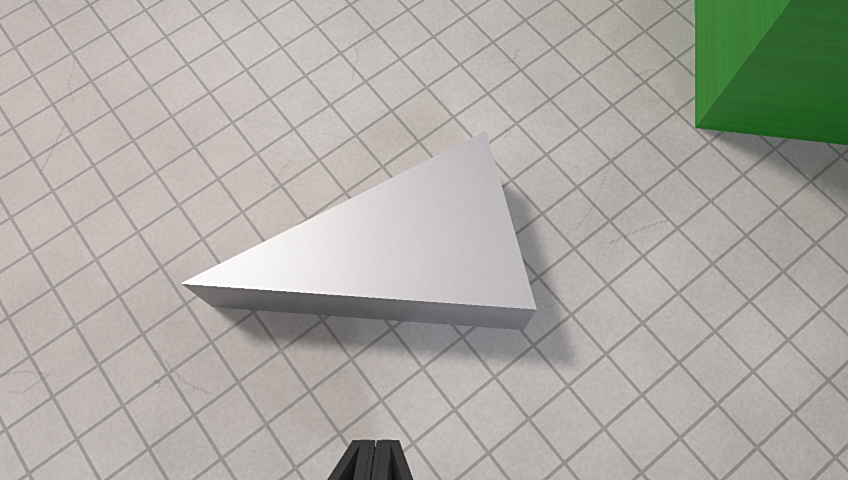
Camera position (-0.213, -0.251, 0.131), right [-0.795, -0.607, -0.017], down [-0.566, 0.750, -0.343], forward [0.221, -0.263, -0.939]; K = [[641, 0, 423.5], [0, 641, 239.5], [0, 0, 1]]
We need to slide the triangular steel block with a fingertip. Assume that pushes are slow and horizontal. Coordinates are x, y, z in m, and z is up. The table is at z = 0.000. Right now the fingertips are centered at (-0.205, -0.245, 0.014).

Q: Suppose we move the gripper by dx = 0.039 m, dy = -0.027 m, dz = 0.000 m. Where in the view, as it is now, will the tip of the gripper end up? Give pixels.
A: (307, 231)

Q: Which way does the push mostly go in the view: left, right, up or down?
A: up

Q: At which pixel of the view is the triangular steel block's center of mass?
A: (404, 252)

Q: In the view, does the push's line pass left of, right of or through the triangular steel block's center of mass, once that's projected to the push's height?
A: Left of it

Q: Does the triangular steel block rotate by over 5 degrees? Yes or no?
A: Yes

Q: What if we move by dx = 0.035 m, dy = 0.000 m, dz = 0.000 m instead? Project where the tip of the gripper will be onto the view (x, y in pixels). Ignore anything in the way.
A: (231, 352)
